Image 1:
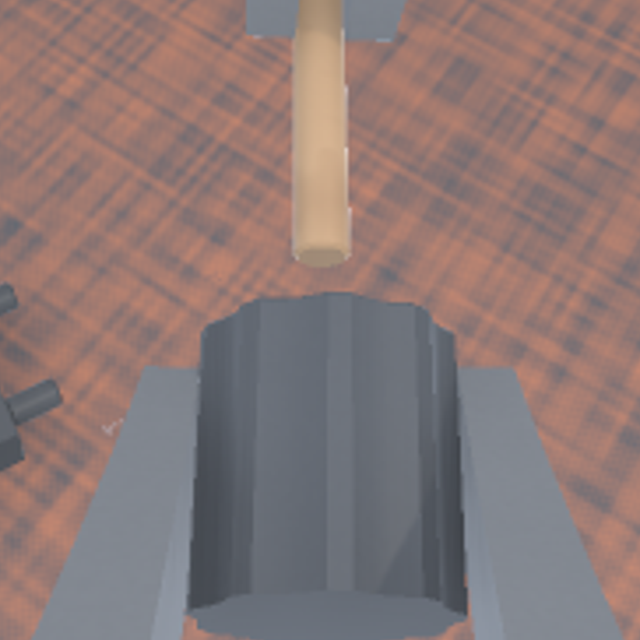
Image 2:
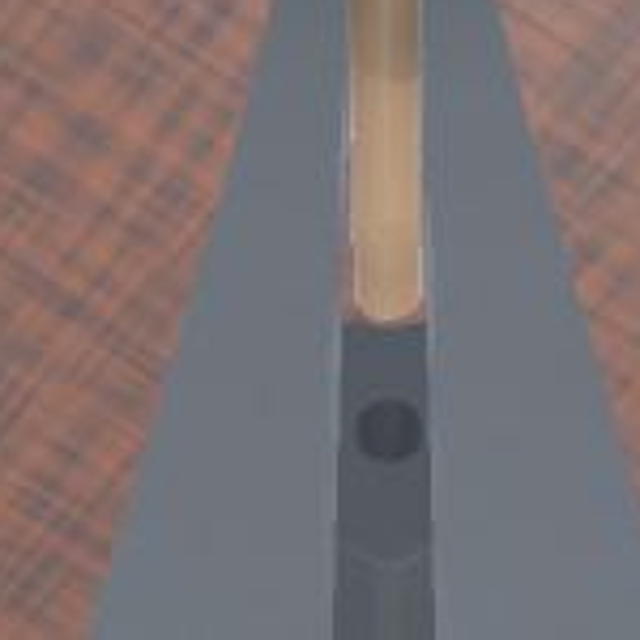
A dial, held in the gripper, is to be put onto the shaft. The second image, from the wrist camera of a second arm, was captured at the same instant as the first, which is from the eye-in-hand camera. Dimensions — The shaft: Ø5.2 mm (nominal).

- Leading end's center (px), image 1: (328, 338)
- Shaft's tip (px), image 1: (322, 257)
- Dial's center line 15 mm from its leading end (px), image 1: (327, 520)
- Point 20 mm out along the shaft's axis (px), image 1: (325, 479)
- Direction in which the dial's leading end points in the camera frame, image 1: [0.00, -0.82, 0.57]
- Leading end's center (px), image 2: (389, 430)
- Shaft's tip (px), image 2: (387, 296)
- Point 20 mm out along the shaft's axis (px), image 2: (390, 484)
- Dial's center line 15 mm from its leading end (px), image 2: (386, 563)
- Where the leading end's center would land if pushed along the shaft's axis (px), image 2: (388, 339)
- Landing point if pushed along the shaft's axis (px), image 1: (326, 238)

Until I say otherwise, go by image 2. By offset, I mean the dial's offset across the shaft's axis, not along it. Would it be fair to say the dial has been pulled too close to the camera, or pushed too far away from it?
pulled

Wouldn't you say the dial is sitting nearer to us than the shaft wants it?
Yes

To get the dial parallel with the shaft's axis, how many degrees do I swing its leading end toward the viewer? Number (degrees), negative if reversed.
-1

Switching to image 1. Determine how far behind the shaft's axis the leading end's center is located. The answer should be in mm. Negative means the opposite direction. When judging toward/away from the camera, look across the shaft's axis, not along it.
-4.0

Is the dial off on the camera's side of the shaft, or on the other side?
the camera's side
